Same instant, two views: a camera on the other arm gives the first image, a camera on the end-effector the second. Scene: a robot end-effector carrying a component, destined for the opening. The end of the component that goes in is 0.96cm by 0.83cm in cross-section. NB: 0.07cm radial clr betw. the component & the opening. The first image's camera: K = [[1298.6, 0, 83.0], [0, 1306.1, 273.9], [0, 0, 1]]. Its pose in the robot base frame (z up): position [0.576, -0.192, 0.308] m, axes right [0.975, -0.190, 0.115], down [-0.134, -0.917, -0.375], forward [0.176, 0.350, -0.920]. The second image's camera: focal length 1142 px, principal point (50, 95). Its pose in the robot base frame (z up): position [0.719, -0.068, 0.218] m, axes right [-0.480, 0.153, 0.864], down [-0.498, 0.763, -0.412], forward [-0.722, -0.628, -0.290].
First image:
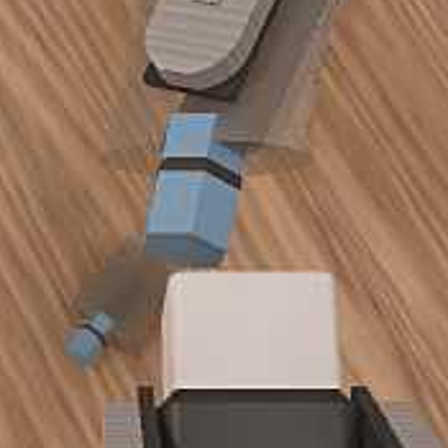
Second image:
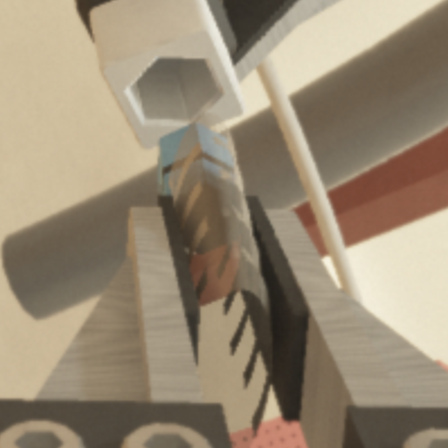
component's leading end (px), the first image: (183, 250)
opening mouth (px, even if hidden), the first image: (243, 295)
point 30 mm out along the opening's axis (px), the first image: (231, 29)
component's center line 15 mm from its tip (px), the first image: (209, 120)
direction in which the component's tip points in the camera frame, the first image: [-0.21, 0.91, -0.36]
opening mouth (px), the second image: (174, 92)
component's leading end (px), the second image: (192, 154)
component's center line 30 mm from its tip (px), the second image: (220, 322)
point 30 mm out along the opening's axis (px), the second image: (224, 285)
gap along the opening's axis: 5.0 mm
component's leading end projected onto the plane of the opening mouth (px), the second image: (185, 125)
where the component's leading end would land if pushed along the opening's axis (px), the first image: (184, 298)
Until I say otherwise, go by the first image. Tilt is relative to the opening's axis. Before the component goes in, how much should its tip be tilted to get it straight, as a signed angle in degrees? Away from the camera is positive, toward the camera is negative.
+2.3°
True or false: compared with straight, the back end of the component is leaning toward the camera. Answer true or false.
false
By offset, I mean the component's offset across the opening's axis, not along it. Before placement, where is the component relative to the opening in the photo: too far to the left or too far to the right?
It's too far to the left.
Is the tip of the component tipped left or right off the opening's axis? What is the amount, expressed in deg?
left, 11.7°
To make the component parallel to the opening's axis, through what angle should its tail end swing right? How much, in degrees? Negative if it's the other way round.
-11.7
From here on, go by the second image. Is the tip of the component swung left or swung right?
It's swung right.
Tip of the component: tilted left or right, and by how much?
Right by 2.8°
